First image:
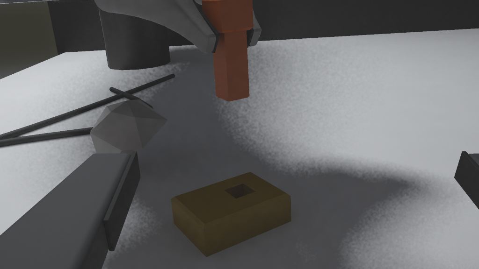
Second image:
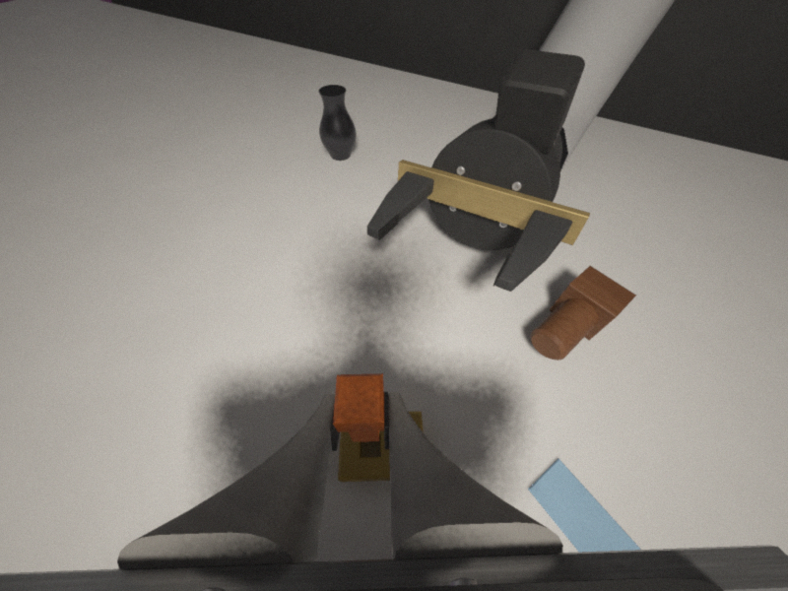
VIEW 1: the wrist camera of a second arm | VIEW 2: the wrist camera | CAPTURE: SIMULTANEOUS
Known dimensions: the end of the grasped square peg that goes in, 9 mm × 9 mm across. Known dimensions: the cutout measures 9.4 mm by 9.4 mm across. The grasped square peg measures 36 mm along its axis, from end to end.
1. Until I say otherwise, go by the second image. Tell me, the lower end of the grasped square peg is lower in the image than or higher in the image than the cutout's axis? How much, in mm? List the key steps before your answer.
Bottom at (366, 427), cutout at (370, 445)
Gap along the axis ≈ 38.3 mm
Pushed straight in, it lands at (371, 447)
Its miss has a component of 1.5 px down in the image
Scale that way ≈ 2.44 px/mm
Offset = 1.5 / 2.44 = 0.6 mm
Answer: lower, 0.6 mm
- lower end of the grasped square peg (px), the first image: (232, 97)
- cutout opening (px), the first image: (239, 189)
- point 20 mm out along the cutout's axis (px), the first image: (237, 143)
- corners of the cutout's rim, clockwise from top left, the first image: (223, 189), (243, 182), (256, 190), (236, 197)
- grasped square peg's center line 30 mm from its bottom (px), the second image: (360, 402)
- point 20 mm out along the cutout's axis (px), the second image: (368, 436)
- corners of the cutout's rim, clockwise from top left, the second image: (360, 434), (380, 434), (380, 457), (359, 457)
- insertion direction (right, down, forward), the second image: [-0.01, 0.58, 0.81]
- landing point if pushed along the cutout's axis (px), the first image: (238, 189)
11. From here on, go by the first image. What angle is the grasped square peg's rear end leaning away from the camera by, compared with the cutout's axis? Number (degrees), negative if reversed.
0
